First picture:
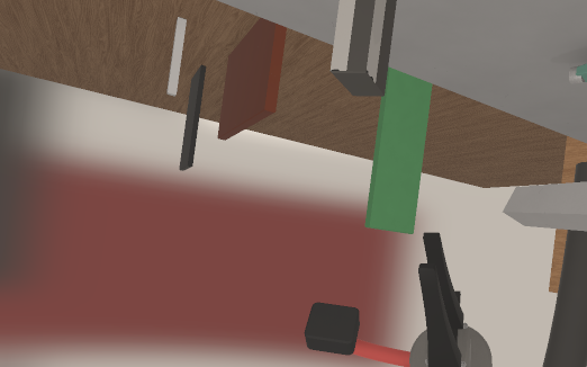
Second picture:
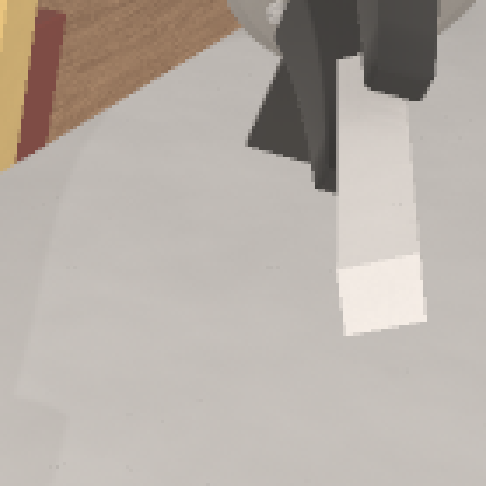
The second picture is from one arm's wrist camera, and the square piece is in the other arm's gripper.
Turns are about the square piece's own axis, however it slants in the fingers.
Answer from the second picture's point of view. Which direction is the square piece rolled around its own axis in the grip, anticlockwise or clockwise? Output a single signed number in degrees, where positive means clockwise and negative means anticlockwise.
-31

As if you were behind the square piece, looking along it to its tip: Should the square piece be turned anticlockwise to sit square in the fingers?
Yes

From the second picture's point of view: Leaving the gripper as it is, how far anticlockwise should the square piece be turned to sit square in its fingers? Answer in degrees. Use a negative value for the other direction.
-31

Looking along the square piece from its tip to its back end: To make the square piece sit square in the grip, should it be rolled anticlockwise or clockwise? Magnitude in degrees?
Clockwise, 31°
